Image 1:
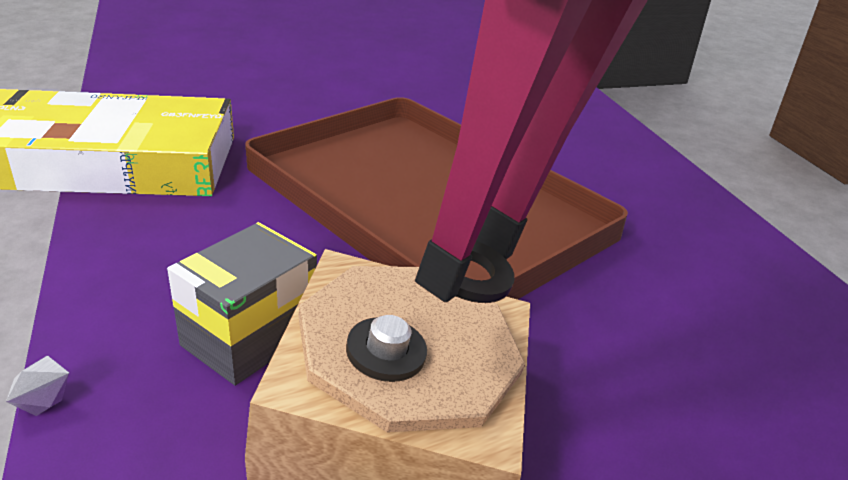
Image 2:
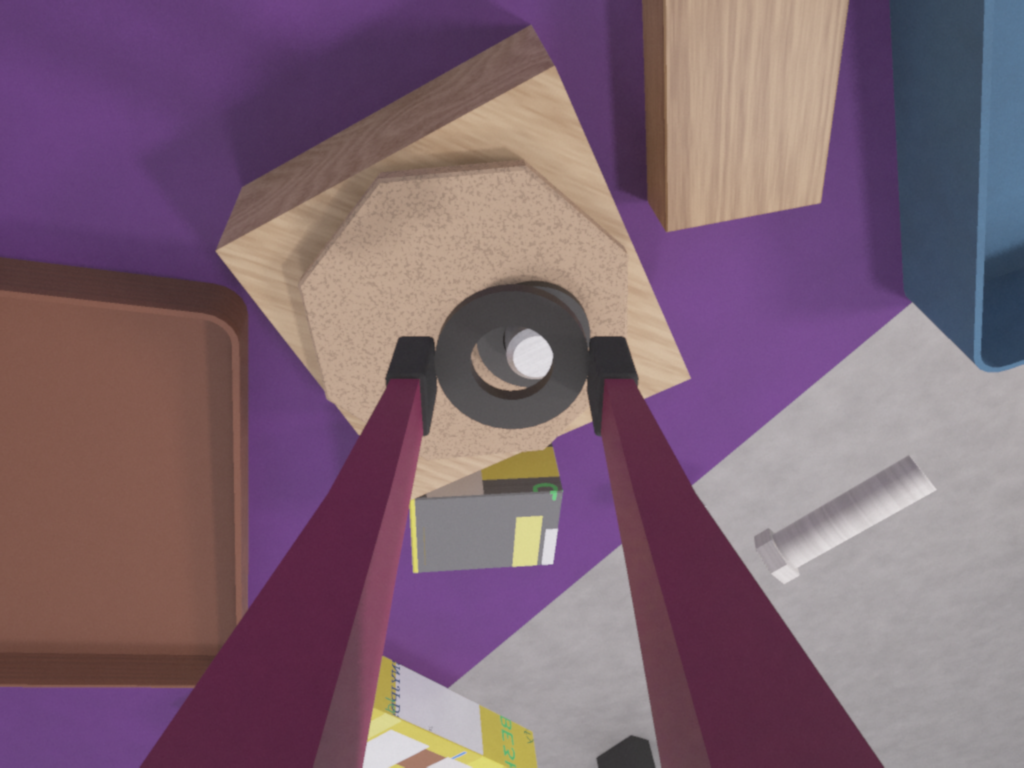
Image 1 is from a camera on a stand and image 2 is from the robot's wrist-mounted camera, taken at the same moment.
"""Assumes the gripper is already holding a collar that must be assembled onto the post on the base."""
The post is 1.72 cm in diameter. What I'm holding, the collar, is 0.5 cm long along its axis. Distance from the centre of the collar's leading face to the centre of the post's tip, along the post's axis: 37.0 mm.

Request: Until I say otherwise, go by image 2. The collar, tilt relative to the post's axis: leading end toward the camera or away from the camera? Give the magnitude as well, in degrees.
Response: 4° away
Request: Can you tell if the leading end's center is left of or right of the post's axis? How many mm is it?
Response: 6.1 mm left
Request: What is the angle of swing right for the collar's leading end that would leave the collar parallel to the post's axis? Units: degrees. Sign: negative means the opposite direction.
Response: -3
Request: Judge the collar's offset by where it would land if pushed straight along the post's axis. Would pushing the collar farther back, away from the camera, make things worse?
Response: No
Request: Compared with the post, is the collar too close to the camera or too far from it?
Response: Too close
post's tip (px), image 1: (392,325)
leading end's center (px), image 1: (468,273)
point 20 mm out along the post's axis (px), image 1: (400,289)
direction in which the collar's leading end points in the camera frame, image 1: [-0.28, 0.79, 0.54]
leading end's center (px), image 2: (511,354)
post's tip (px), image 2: (536,357)
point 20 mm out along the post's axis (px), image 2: (543,394)
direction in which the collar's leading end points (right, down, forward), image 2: [0.00, -0.48, 0.88]
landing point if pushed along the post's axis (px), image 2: (504,287)
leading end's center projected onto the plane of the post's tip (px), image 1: (447,343)
